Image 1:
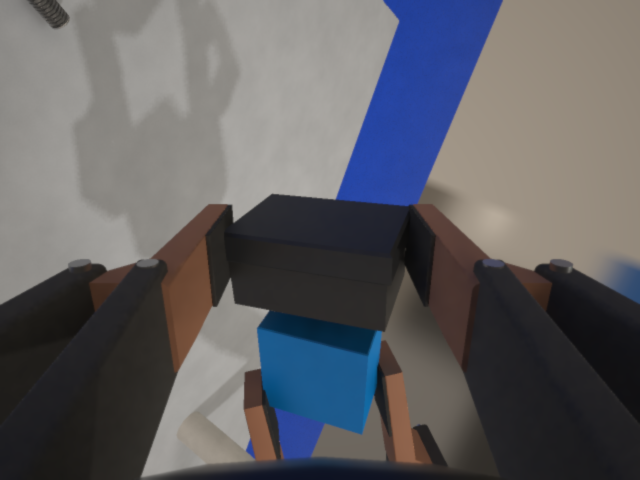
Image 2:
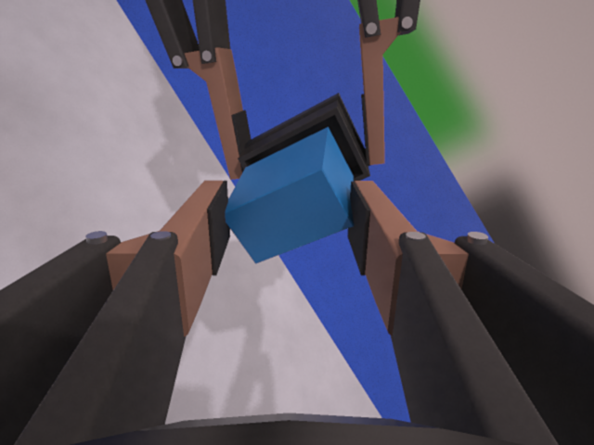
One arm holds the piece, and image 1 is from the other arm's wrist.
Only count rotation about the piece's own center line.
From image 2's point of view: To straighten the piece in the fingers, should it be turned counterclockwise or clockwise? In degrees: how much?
Clockwise, 30°
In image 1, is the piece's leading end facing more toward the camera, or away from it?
Toward
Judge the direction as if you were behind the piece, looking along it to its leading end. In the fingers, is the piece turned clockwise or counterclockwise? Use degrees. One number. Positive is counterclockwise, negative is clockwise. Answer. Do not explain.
+30
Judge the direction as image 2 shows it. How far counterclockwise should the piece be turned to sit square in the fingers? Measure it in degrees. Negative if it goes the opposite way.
-30
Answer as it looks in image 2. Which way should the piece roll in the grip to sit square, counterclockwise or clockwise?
Clockwise
